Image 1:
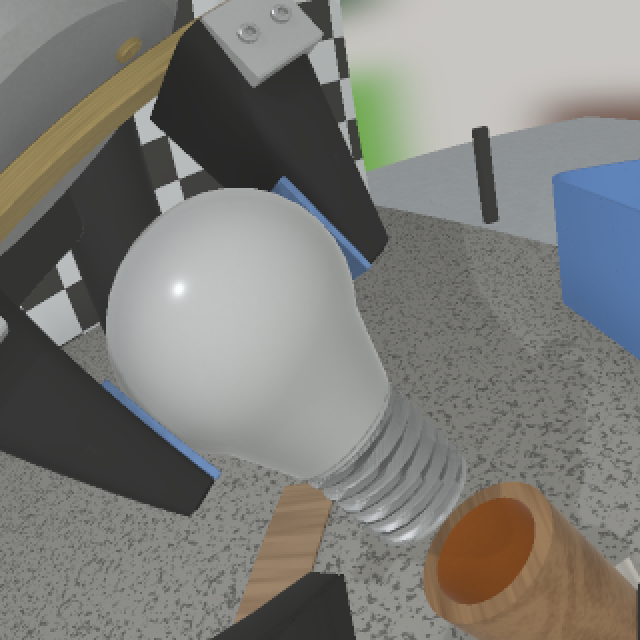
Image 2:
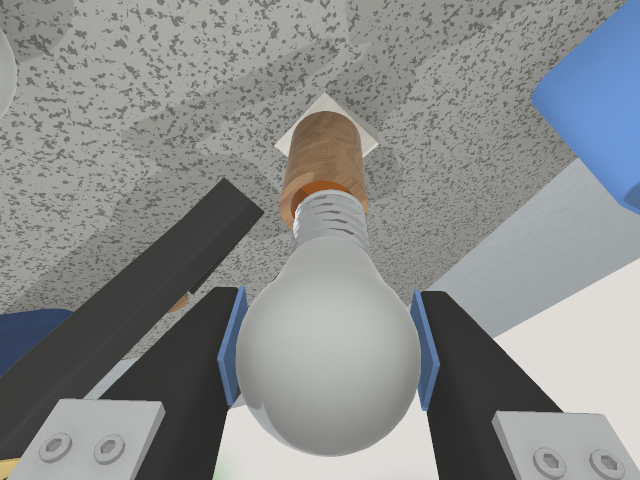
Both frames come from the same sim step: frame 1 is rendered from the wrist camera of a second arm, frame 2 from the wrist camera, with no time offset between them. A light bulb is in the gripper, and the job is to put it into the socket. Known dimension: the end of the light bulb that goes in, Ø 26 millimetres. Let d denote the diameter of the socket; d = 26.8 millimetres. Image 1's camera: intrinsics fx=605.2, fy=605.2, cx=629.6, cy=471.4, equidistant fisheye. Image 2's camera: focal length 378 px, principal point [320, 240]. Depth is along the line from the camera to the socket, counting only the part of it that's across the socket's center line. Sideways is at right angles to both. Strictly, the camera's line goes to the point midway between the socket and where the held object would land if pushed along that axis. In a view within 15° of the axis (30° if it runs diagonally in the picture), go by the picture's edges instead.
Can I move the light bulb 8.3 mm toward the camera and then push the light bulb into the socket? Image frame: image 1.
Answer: Yes. It's already straight, so go ahead.
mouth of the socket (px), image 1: [483, 549]
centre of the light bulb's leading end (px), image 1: [422, 496]
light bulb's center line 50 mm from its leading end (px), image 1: [248, 338]
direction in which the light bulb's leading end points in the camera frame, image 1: [0.43, 0.56, 0.71]
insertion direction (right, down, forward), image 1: [0.42, 0.57, 0.71]
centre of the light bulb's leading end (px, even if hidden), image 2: [330, 217]
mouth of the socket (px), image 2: [323, 208]
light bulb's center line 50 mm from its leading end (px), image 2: [328, 337]
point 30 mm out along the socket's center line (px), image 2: [321, 261]
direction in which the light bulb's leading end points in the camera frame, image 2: [0.04, -0.66, 0.75]
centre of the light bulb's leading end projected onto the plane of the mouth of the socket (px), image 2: [331, 193]
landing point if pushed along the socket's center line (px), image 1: [466, 533]
